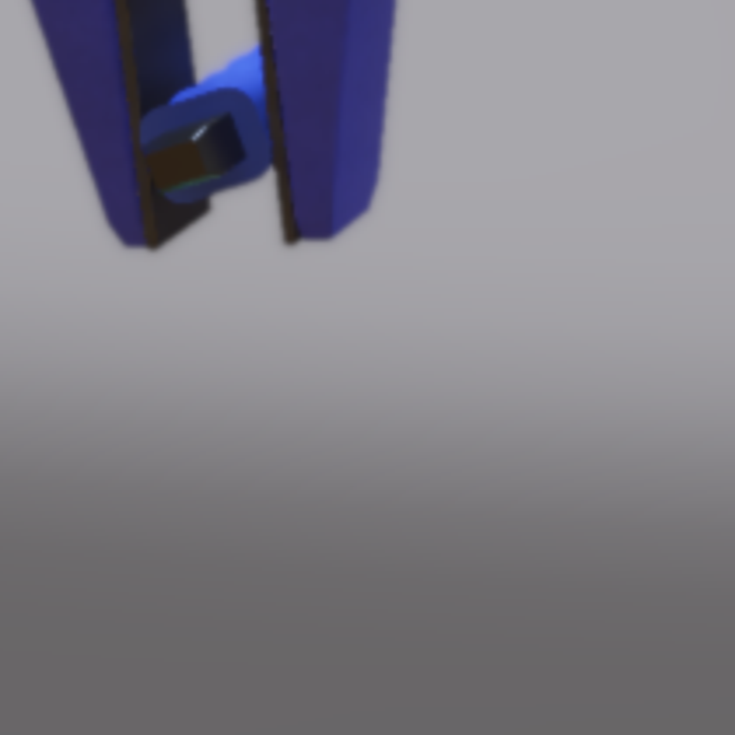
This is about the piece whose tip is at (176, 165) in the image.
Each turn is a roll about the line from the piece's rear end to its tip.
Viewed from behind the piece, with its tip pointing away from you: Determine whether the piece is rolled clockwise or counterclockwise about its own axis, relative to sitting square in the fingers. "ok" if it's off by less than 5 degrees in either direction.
Clockwise
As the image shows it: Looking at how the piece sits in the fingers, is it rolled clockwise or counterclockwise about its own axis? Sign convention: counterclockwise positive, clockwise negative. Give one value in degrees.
+14.0
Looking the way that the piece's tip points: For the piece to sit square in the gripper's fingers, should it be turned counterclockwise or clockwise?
Counterclockwise
